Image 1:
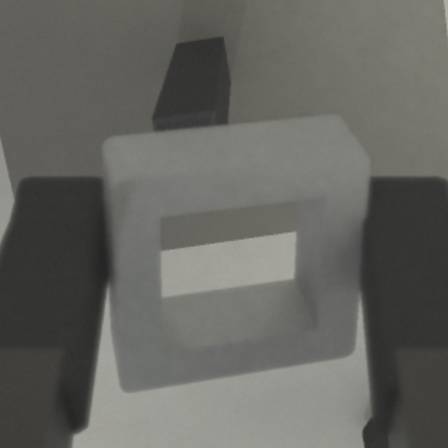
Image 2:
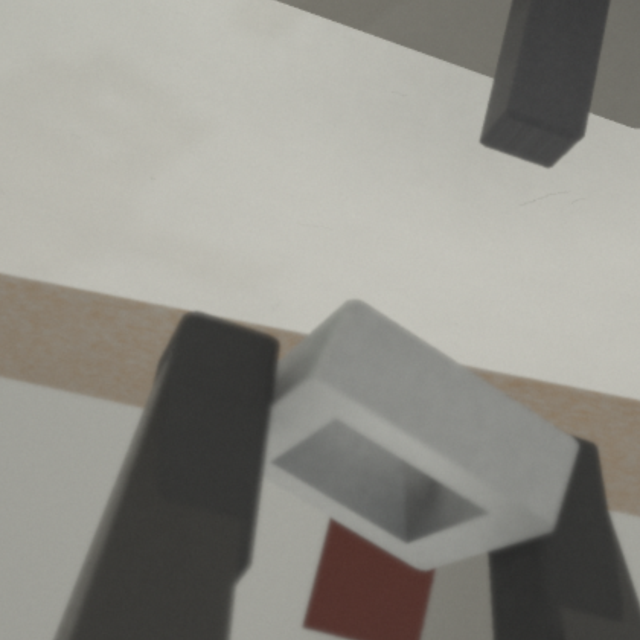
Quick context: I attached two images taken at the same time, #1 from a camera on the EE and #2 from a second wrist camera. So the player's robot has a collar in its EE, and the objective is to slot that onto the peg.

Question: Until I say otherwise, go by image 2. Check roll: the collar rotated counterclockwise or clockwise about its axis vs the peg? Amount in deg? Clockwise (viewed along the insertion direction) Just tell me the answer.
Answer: Clockwise, 9 degrees
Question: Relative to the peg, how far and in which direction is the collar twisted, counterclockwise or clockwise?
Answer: It's twisted 9° clockwise.
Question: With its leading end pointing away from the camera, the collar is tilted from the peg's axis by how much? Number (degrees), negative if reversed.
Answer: 15
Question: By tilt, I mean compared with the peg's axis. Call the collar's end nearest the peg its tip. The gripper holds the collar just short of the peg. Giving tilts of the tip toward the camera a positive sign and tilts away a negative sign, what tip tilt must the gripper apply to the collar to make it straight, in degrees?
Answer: +15°
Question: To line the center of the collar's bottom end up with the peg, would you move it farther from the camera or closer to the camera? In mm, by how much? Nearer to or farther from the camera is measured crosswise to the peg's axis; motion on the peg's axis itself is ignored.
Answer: Farther, 0.4 mm
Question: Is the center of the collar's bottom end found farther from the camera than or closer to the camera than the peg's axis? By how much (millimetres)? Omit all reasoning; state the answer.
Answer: Closer, 0.4 mm
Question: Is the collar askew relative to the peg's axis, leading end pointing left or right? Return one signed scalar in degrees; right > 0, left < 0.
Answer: 9
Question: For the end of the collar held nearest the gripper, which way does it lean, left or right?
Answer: left
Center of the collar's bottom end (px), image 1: (224,227)
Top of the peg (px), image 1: (188,146)
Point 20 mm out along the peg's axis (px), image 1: (173,223)
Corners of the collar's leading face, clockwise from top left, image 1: (101,135), (342,111), (329,304), (110,337)
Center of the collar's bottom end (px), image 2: (407,408)
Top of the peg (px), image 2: (529,144)
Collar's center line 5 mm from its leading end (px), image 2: (382,466)
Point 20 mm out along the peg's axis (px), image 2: (481,371)
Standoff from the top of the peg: 24.1 mm
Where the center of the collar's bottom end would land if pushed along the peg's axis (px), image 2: (473,130)
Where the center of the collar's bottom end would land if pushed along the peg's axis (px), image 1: (230,132)
